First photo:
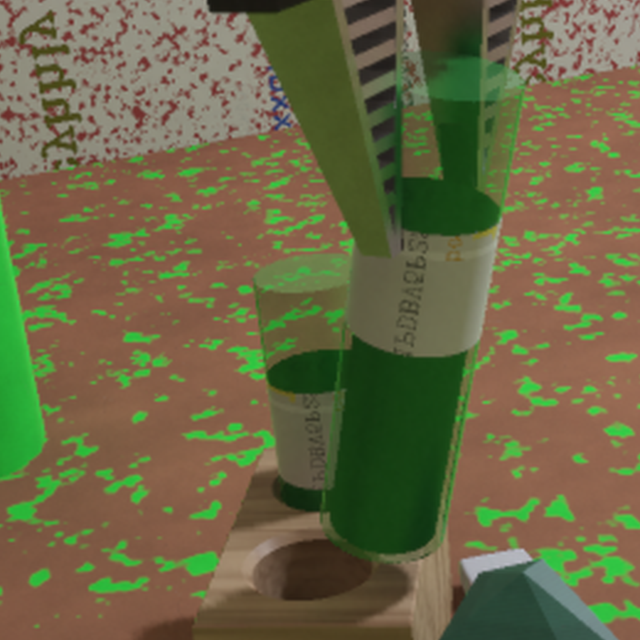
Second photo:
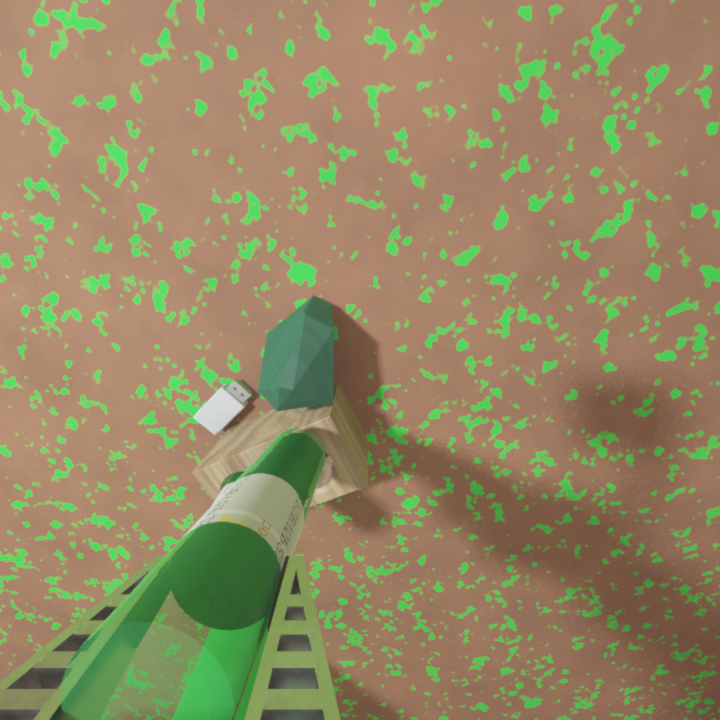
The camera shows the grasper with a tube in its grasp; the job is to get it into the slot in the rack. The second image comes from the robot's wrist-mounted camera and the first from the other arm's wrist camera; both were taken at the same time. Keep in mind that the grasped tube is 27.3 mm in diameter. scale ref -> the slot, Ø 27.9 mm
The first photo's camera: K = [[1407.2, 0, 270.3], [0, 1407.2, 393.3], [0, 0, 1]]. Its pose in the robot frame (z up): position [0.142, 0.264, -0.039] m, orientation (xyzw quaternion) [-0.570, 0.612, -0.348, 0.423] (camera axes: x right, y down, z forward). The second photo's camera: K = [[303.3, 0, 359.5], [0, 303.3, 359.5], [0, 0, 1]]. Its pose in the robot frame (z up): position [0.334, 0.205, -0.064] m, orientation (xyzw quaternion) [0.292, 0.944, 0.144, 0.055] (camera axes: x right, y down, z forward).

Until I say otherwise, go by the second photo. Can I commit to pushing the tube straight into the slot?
No. Swing the tube's tail end 5 degrees right and 13 degrees farther from the camera, pivoting on its tip. Shift the tube 7.9 mm right and 17.1 mm farther from the camera. Then guide it straight in.
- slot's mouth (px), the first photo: (310,562)
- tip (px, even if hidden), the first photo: (381,527)
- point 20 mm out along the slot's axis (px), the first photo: (301,485)
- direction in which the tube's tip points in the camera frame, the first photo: [-0.08, 0.85, 0.52]
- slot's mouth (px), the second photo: (309,471)
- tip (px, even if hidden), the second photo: (298,454)
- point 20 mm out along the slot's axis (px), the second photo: (301,498)
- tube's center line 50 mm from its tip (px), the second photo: (262,513)
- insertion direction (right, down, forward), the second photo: [0.02, -0.30, 0.95]
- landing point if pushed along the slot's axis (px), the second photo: (303,441)
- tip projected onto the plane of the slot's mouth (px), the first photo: (386,575)
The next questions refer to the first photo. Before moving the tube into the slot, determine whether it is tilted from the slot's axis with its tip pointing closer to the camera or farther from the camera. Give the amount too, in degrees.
farther, 8 degrees
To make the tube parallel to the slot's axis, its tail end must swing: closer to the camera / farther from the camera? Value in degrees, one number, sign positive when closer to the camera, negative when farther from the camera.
-8
